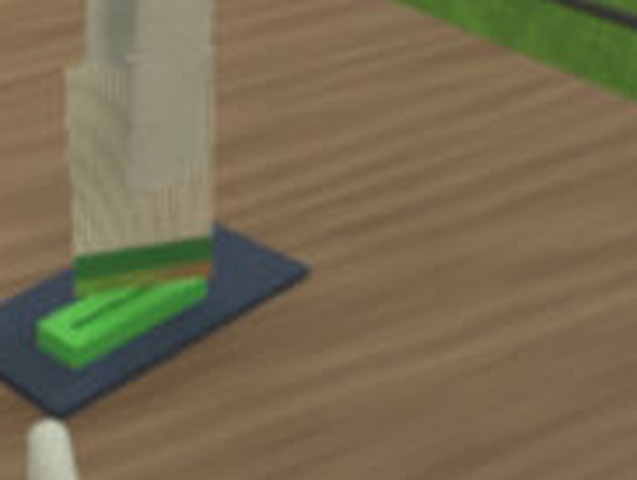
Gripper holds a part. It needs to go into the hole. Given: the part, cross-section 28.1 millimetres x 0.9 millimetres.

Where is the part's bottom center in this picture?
(143, 285)
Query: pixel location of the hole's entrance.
(124, 298)
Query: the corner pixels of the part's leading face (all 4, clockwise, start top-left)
(77, 294), (208, 274), (209, 276), (78, 297)
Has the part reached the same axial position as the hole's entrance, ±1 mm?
Yes
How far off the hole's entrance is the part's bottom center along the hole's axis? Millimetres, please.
0.8 mm
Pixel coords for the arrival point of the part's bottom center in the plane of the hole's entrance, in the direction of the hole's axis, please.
(143, 289)
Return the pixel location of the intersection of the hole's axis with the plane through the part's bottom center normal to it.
(124, 295)
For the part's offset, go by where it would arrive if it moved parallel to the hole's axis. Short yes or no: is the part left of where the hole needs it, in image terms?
No
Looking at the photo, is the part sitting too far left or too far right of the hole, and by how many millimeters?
Too far right, 3.7 mm
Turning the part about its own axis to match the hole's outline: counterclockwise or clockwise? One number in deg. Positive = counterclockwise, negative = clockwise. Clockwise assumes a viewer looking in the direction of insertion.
30.8
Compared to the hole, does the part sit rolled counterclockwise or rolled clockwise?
Clockwise
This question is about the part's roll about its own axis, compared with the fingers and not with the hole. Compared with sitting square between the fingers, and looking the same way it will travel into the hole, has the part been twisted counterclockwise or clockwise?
clockwise
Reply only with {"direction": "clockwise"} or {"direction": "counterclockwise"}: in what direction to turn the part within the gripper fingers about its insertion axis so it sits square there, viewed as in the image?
{"direction": "counterclockwise"}
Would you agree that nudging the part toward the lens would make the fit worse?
No
